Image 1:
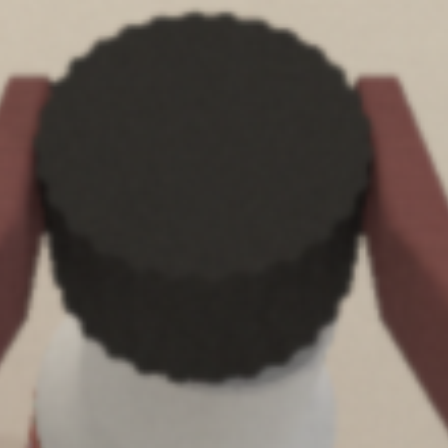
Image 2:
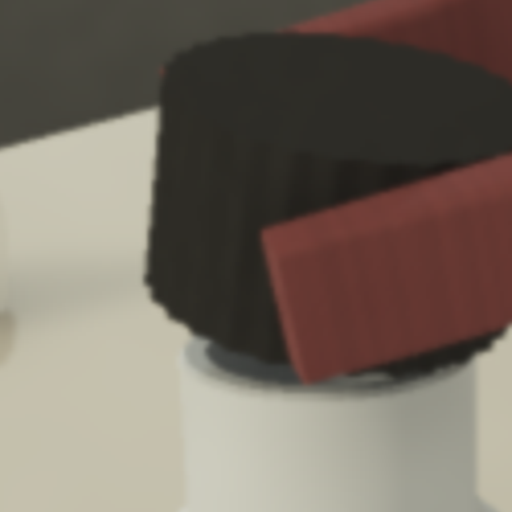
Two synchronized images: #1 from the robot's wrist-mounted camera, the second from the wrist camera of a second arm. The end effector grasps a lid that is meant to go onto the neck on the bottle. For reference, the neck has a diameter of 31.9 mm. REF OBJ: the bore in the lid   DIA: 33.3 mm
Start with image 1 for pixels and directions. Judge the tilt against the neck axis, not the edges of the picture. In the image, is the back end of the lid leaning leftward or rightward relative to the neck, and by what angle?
Leftward, 8°
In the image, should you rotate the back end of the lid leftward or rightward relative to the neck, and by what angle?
Rightward, 8°
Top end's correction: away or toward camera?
away
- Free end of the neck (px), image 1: (219, 283)
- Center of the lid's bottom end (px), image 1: (203, 242)
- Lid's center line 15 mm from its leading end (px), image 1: (203, 169)
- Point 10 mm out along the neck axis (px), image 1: (233, 232)
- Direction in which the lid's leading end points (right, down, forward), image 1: [0.00, 0.73, 0.69]
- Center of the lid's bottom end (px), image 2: (327, 292)
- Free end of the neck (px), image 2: (327, 345)
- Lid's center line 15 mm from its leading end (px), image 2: (345, 157)
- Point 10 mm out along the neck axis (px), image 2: (324, 255)
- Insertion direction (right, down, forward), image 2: [0.04, 0.93, 0.36]
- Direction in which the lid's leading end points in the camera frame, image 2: [-0.11, 0.87, 0.47]
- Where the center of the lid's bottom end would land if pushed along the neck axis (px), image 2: (329, 355)
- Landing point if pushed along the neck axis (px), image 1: (194, 276)
